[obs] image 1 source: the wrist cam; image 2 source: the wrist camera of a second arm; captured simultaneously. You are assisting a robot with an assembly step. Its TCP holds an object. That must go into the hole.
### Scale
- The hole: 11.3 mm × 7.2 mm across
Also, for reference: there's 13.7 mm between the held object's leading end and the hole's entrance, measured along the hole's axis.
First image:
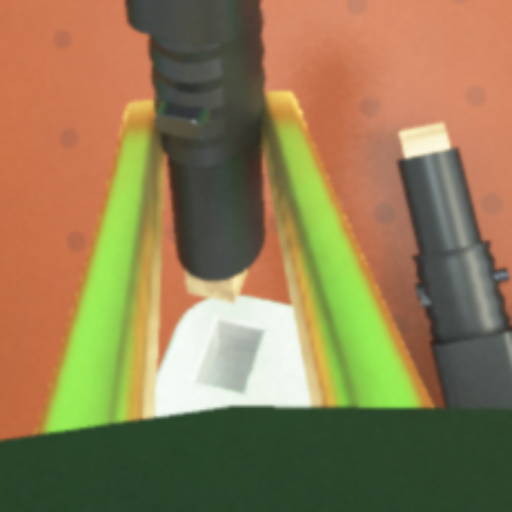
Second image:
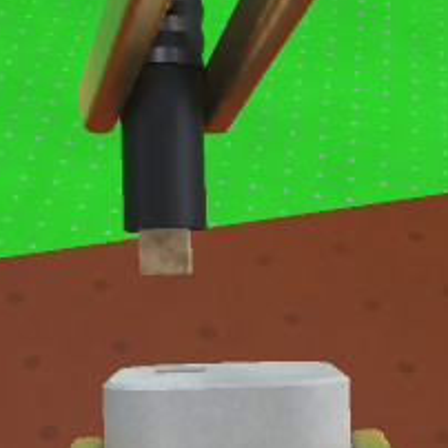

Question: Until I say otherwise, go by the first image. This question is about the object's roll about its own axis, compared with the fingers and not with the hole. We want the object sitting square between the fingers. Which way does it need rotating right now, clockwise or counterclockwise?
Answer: It needs rotating counterclockwise, by 21°.

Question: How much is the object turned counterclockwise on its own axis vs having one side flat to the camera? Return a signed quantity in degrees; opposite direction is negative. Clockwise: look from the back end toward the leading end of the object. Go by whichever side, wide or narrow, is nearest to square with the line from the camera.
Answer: -21

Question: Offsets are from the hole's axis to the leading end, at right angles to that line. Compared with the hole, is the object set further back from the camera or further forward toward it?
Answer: Further back

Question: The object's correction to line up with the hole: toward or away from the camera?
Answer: Toward
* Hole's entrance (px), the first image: [229, 353]
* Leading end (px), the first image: [223, 270]
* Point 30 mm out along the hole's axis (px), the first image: [219, 207]
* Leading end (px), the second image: [166, 274]
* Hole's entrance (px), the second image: [177, 369]
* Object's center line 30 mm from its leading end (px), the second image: [160, 70]
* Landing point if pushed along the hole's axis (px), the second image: [169, 368]
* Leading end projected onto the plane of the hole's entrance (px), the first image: [227, 332]
